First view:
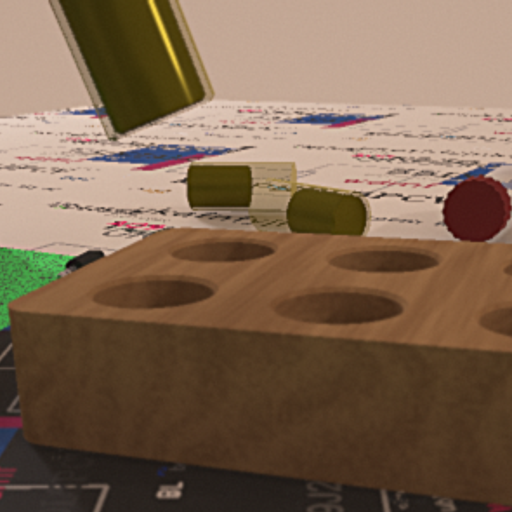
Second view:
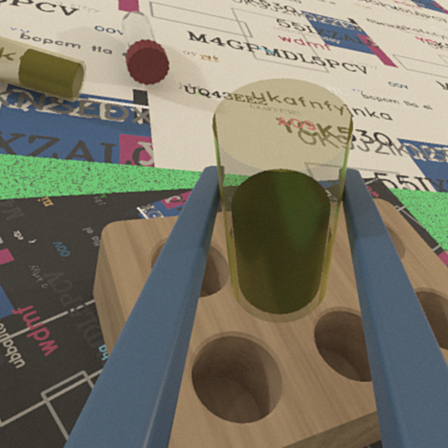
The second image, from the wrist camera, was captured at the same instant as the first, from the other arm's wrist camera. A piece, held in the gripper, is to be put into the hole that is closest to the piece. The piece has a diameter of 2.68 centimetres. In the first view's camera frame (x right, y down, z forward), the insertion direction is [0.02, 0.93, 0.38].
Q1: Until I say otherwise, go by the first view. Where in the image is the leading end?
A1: [163, 121]

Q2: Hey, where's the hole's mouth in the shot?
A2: [153, 290]

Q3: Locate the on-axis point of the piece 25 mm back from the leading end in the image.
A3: [118, 11]

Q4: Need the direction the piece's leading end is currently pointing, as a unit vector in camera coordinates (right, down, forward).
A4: [0.37, 0.88, 0.30]

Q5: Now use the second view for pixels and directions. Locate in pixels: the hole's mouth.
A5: [238, 374]

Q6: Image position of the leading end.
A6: [279, 279]

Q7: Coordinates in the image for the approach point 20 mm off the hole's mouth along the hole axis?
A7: [256, 336]

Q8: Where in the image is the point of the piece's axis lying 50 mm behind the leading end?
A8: [282, 150]

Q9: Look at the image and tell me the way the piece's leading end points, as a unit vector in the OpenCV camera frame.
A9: [0.00, 0.67, 0.74]

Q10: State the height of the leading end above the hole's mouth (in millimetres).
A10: 39.0 mm

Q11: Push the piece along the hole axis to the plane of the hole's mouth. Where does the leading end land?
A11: [242, 359]

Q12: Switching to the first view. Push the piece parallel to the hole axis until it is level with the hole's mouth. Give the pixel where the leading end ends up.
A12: [173, 287]

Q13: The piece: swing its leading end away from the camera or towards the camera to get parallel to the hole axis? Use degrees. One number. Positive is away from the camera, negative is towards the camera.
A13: 6

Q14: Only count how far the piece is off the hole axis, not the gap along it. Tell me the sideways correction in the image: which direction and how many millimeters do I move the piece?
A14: Left, 4.8 mm

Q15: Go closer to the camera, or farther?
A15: Closer.

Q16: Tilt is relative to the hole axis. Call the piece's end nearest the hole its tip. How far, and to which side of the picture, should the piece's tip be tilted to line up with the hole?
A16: 20° to the left

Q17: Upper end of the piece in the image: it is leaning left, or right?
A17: left

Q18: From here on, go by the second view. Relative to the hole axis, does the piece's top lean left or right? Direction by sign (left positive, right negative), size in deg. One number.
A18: 12

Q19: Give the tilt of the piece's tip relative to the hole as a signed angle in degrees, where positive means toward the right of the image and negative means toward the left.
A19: +12°
